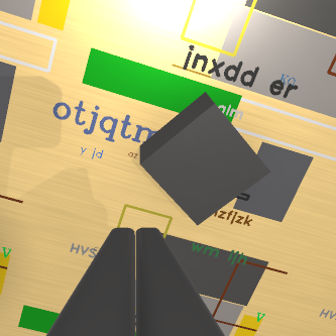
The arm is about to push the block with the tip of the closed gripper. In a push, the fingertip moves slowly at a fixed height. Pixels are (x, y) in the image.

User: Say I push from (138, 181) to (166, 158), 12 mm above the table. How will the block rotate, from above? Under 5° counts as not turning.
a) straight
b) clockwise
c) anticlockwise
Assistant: b
